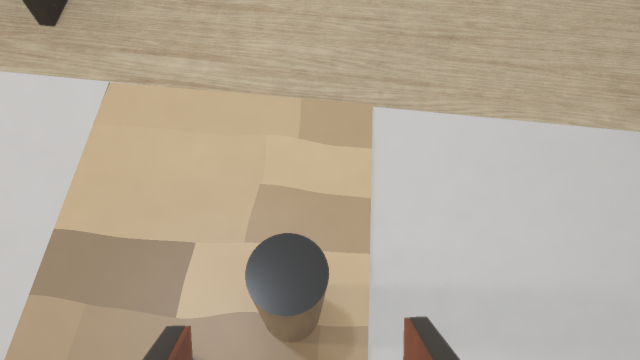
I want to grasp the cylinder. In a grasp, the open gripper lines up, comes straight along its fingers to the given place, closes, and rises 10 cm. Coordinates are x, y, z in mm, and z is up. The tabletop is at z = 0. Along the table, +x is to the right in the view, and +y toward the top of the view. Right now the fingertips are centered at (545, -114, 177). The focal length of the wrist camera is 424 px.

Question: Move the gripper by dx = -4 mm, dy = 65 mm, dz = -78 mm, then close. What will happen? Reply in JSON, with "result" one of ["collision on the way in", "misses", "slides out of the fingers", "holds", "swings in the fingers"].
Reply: {"result": "holds"}

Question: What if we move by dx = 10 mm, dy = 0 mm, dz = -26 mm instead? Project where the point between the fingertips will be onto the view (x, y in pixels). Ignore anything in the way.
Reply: (325, 358)

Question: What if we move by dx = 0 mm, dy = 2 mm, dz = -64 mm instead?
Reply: (299, 358)

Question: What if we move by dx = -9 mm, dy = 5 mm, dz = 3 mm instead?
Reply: (272, 336)
